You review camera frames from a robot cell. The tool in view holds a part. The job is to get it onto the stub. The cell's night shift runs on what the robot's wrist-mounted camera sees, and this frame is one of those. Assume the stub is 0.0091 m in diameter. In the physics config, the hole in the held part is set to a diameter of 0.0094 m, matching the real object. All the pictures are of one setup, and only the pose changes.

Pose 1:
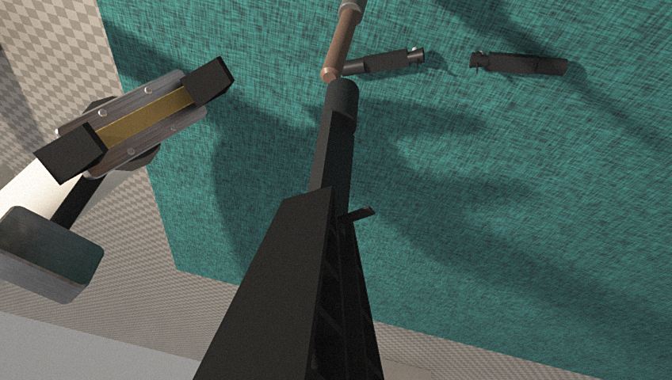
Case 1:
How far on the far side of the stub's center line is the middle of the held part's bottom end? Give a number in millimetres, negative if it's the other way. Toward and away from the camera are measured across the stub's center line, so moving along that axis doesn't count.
-4.4

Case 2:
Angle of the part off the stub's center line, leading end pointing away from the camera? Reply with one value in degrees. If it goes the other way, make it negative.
4
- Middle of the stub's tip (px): x=329, y=78
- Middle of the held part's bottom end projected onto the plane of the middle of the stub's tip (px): x=347, y=75

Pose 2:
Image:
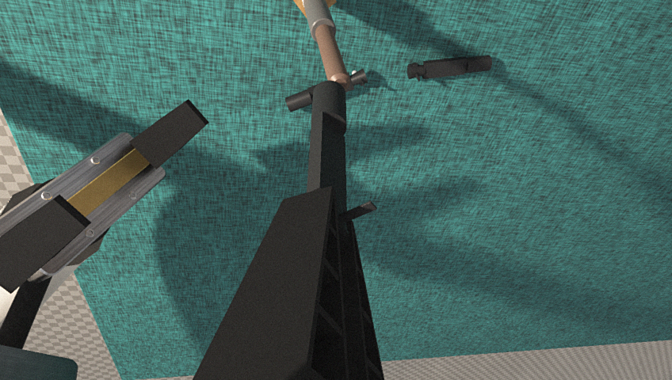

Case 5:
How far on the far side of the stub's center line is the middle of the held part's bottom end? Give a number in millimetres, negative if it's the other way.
1.0

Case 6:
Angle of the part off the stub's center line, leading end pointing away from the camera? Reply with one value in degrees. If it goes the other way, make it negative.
-1
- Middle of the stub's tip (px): x=340, y=85
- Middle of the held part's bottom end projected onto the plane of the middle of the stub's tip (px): x=328, y=90

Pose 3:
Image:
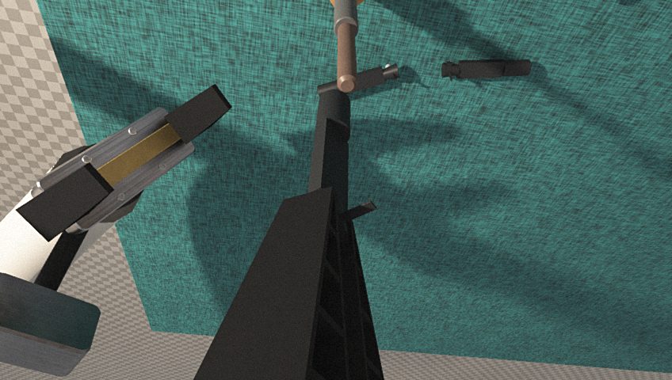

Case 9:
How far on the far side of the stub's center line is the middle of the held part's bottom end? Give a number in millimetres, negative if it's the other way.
2.1

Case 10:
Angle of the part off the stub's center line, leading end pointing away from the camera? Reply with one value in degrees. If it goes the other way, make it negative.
3
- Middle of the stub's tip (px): x=347, y=85
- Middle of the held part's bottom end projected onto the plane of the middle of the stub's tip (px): x=334, y=90
